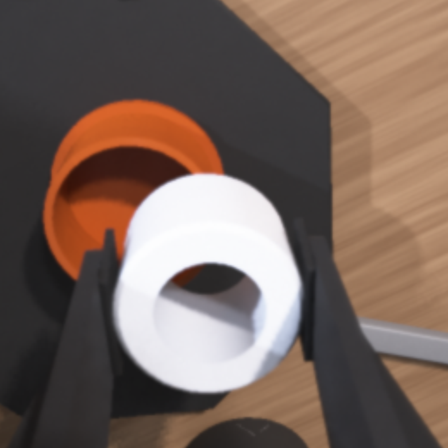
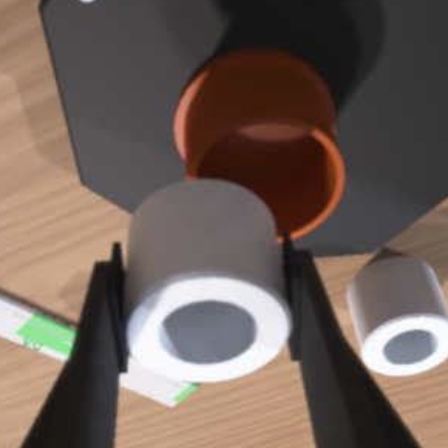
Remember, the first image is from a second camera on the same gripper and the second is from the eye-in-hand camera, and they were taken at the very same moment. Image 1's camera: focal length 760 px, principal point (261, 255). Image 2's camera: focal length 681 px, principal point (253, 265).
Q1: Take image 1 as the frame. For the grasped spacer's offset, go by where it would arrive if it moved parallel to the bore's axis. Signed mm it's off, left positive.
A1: -13.6 mm

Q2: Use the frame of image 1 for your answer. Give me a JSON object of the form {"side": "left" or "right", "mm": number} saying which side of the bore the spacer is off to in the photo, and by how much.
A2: {"side": "right", "mm": 13.6}
